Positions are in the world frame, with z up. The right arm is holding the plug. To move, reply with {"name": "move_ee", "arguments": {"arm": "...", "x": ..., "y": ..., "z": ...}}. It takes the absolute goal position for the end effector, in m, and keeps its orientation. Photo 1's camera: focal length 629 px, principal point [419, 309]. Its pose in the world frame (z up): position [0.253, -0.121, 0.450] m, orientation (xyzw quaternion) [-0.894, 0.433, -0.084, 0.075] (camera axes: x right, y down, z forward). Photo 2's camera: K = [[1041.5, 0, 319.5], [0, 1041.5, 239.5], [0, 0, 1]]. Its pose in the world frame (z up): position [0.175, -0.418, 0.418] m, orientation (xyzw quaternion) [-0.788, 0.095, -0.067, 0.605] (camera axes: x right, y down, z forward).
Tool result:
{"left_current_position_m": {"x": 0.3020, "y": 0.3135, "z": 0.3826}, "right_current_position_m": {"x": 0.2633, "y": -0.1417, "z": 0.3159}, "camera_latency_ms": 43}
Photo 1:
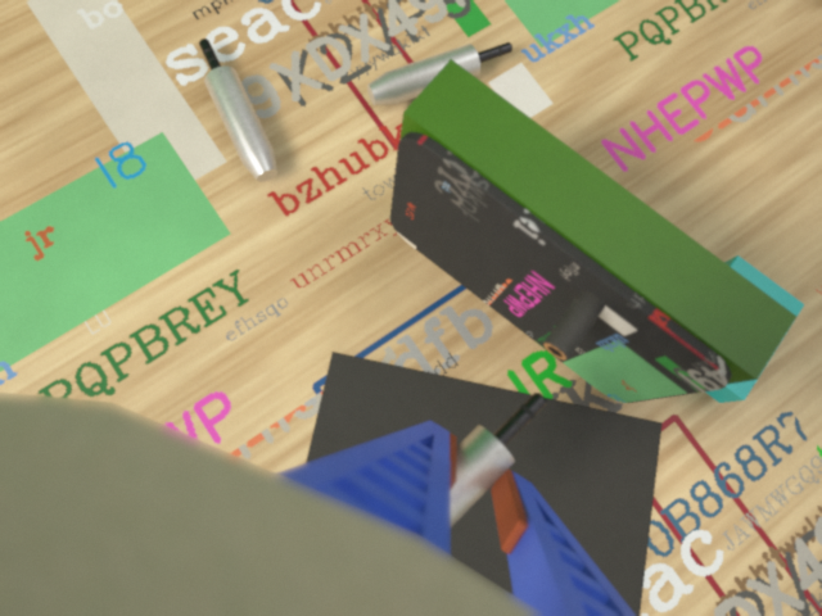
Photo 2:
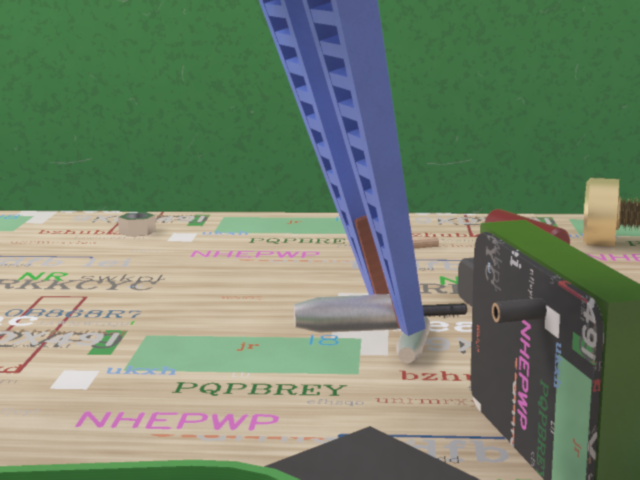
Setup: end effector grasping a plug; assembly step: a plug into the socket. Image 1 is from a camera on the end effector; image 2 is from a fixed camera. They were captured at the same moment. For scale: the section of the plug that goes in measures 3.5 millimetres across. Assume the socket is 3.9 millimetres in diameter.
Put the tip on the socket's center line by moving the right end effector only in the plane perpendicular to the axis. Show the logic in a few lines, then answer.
Now at {"x": 0.2633, "y": -0.1417, "z": 0.3159}
Move by {"x": 0.0000, "y": 0.0030, "z": -0.0030}
x: 0.2633 + 0.0000 = 0.2633
y: -0.1417 + 0.0030 = -0.1387
z: 0.3159 - 0.0030 = 0.3129
Final answer: {"name": "move_ee", "arguments": {"arm": "right", "x": 0.2633, "y": -0.1387, "z": 0.3129}}
